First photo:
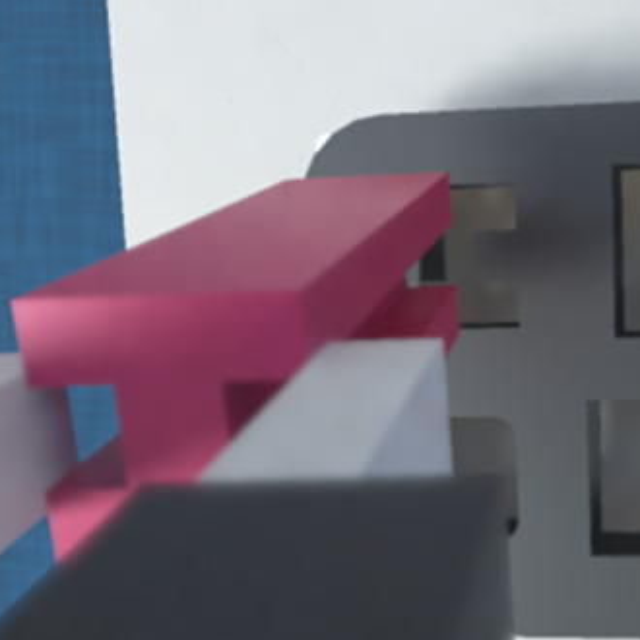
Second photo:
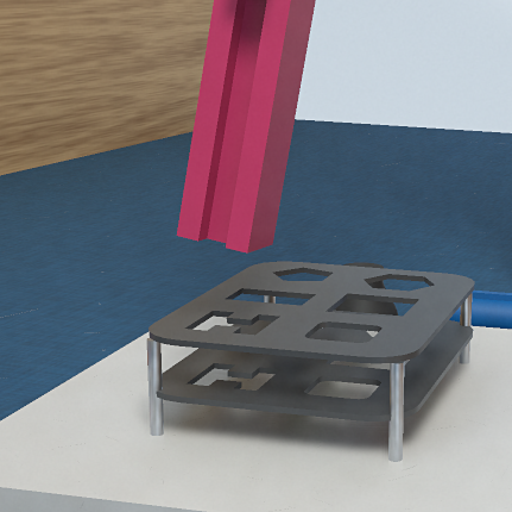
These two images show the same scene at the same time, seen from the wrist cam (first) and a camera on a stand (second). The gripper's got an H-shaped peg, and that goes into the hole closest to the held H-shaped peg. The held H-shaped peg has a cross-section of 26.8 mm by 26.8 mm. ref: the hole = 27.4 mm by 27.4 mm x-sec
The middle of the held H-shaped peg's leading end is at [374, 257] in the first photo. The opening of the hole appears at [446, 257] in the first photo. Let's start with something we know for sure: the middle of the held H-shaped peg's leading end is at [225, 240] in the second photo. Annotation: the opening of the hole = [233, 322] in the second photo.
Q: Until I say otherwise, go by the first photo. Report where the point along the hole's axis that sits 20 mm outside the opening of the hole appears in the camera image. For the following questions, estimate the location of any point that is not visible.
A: [419, 259]

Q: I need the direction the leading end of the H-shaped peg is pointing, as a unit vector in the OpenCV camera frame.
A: [0.07, -0.30, 0.95]

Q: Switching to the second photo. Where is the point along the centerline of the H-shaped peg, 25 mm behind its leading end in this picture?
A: [237, 172]

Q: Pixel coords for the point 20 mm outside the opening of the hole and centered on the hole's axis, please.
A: [232, 269]

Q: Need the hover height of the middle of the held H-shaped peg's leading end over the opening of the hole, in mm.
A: 31.9

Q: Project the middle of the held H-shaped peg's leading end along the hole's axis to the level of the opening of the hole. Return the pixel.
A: [227, 325]

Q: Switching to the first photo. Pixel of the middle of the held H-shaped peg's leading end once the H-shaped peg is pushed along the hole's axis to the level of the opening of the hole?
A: [421, 255]

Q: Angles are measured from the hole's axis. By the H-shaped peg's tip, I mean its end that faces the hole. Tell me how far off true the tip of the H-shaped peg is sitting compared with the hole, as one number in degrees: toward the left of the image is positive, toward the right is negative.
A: 5°

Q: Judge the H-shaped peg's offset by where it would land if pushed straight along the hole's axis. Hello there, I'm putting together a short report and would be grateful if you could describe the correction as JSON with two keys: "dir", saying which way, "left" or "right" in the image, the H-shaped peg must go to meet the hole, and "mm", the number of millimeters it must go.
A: {"dir": "right", "mm": 4.7}

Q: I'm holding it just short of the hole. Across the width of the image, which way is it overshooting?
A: To the left.

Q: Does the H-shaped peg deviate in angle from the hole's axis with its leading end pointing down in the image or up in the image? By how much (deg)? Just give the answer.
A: 9 deg up

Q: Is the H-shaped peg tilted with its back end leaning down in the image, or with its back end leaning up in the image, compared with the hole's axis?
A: down
